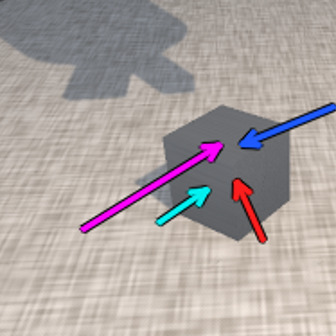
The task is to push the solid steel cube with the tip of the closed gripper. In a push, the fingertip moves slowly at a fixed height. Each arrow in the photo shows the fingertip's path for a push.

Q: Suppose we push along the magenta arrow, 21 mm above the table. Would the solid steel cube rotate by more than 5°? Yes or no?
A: Yes
